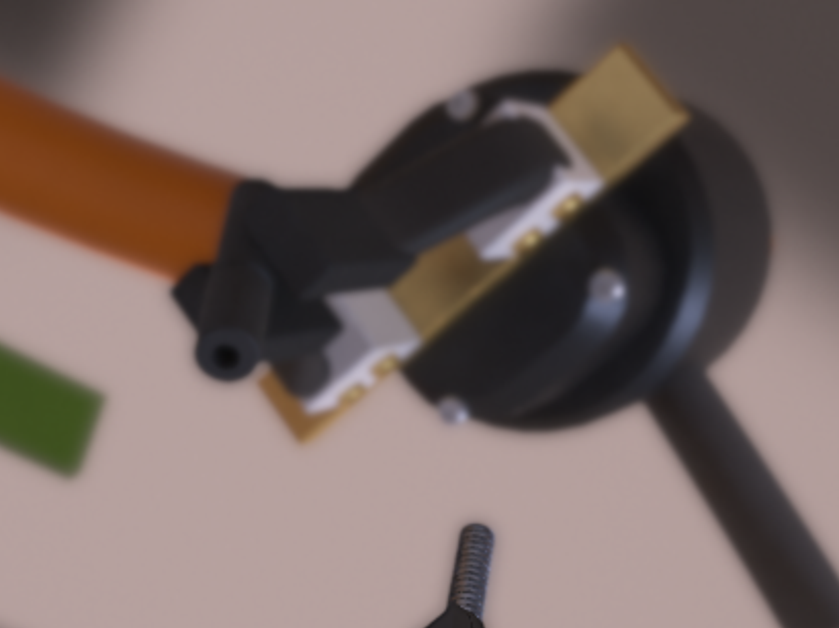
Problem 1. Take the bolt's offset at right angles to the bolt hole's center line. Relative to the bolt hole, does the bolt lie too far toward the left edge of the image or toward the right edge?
It lies too far toward the right edge.

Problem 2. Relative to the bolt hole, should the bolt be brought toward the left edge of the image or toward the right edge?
It should be brought toward the left edge.

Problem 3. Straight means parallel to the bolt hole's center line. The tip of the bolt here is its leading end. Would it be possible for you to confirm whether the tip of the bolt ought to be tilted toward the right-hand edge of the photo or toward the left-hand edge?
It ought to be tilted toward the left-hand edge.

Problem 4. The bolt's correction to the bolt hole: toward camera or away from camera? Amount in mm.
Away from camera, 20.2 mm.

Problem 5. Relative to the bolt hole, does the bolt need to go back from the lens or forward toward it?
Back from the lens, 20.2 mm.

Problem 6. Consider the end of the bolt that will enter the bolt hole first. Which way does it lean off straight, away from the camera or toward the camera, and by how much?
Toward the camera, 4°

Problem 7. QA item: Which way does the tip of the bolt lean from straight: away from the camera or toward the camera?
The tip leans 4° toward the camera.
